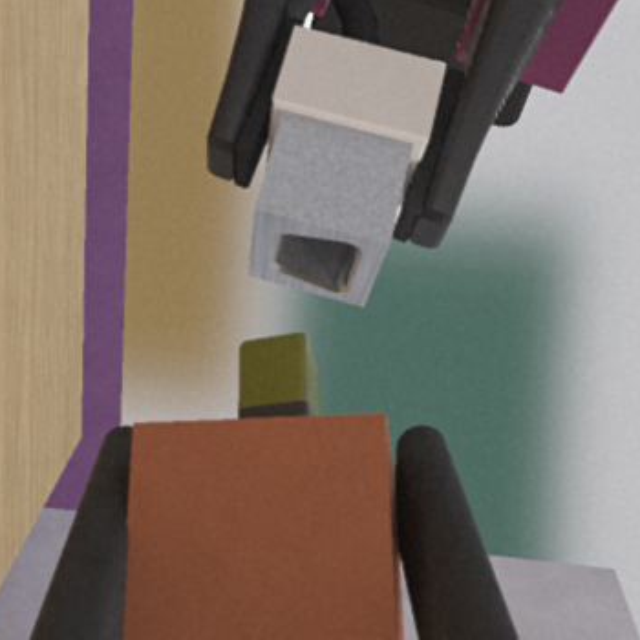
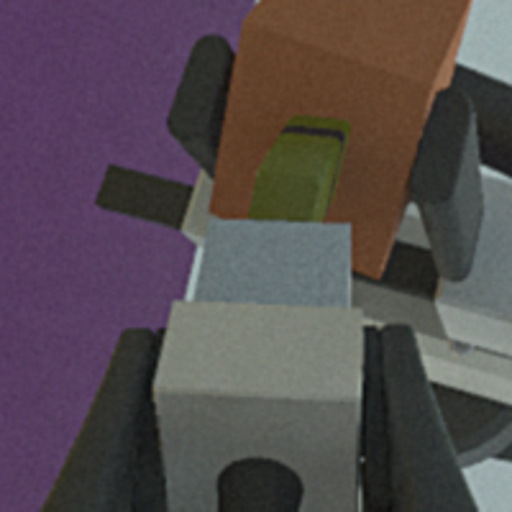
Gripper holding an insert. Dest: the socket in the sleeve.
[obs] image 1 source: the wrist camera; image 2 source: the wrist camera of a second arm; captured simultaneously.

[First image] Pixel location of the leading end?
[278, 352]
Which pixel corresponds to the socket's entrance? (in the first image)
[313, 261]
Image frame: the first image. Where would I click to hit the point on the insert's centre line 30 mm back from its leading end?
[279, 628]
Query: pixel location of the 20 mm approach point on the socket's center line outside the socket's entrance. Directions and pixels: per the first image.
[269, 422]
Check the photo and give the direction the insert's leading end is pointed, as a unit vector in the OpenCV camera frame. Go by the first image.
[0.00, -0.89, 0.45]
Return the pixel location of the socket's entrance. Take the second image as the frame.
[282, 295]
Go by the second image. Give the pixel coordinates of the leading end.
[281, 211]
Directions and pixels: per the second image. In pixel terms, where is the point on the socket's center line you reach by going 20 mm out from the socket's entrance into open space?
[296, 179]
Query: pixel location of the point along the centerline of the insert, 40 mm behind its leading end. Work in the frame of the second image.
[370, 49]
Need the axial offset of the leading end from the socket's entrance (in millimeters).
11 mm
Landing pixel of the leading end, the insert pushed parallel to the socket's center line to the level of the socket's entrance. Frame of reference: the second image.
[272, 279]
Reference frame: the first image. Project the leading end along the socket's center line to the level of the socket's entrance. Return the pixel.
[302, 266]
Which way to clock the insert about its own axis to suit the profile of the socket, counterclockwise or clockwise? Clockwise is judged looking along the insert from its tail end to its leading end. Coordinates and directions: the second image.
clockwise
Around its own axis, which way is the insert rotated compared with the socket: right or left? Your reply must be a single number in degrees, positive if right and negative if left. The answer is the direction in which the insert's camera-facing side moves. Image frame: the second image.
11
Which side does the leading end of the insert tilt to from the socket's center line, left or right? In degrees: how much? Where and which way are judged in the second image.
left, 15 deg
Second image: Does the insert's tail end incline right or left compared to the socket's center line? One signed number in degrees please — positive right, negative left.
15
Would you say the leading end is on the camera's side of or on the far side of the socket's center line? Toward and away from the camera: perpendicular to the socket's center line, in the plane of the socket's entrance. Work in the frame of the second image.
camera's side
